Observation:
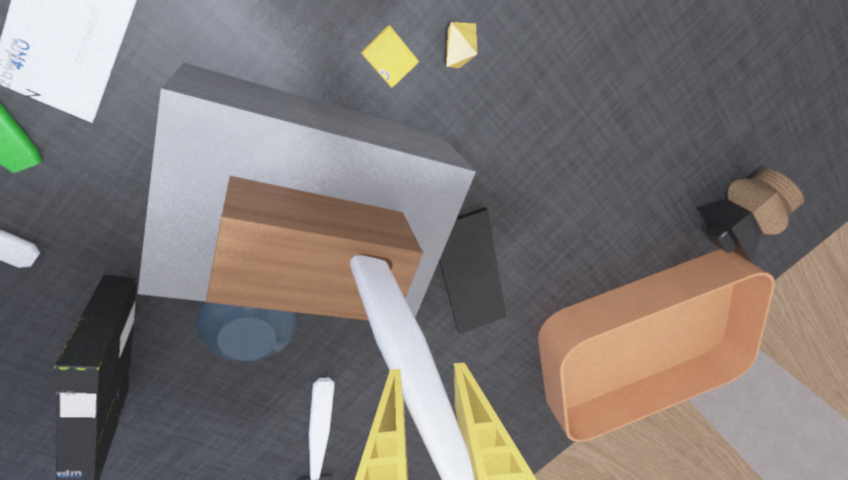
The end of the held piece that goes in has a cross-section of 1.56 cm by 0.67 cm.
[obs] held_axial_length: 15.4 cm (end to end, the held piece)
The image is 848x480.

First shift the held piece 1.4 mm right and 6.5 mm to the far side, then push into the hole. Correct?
Not yet. Tilt the held piece's back end 3° left and 7° to the far side, pivoting on its leading end. Roll it 3° counterclockwise, as seen from its back end. Then make that move, and guide it straight in.

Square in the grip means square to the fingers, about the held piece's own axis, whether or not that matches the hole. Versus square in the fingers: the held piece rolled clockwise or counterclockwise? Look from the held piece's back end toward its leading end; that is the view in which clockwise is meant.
clockwise
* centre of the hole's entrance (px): (372, 265)
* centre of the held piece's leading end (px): (367, 261)
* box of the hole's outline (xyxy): [351, 254, 392, 275]
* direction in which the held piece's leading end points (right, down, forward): [-0.28, -0.38, 0.88]
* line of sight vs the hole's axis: 34°

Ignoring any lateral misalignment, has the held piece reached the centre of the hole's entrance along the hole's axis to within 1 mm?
no
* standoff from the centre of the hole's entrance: 5.9 mm
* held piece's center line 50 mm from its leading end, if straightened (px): (393, 345)
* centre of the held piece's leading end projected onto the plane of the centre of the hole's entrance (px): (365, 253)
